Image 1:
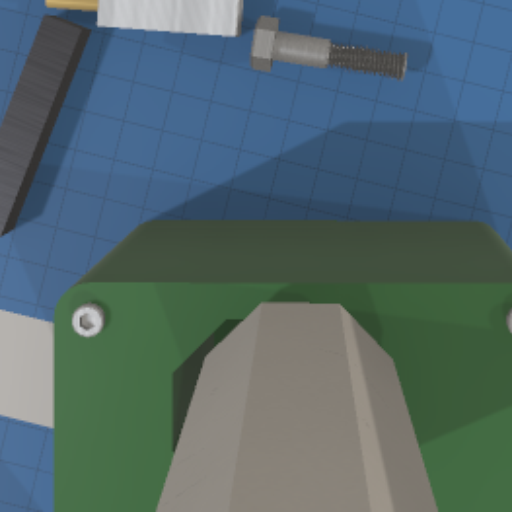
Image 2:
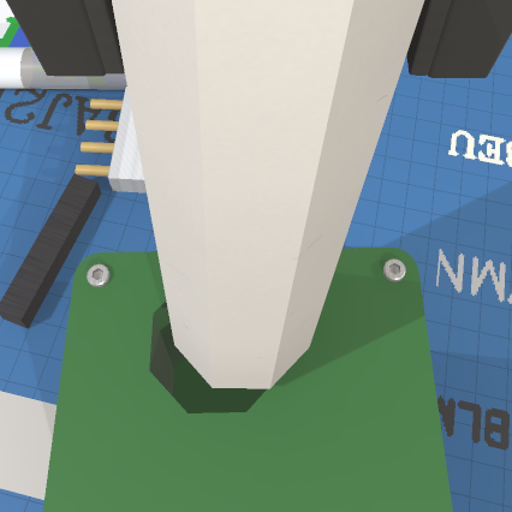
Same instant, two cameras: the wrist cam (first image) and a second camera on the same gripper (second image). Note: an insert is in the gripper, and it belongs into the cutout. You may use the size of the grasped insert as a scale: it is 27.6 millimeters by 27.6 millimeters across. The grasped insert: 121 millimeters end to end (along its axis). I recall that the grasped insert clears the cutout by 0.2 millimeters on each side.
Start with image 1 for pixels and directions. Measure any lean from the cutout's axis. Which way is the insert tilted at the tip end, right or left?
Left
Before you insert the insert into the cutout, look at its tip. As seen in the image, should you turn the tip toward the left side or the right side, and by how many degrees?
The right side, 2 degrees
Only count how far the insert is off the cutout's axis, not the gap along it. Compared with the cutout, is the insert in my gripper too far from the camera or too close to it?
It's too close to the camera.
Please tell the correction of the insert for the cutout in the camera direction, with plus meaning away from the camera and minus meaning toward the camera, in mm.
+4.2 mm
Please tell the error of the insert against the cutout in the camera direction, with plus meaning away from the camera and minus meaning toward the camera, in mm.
-4.2 mm
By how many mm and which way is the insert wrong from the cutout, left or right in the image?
4.6 mm right
